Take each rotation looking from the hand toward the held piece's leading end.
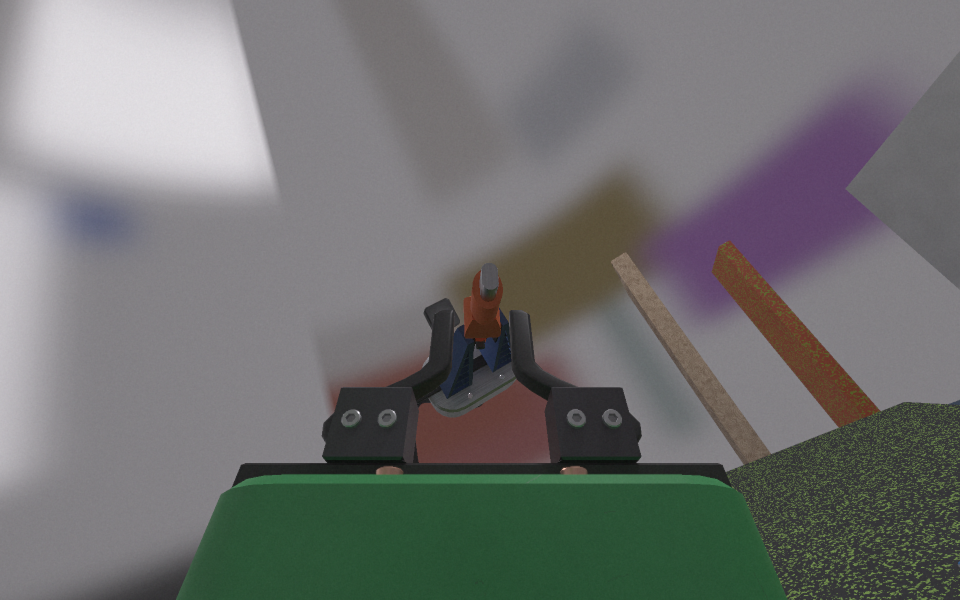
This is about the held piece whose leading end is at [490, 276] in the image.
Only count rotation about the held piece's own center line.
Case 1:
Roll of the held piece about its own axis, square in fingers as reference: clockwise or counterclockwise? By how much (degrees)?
counterclockwise, 27 deg

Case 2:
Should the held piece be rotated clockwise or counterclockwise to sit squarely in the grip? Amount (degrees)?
clockwise, 27 deg
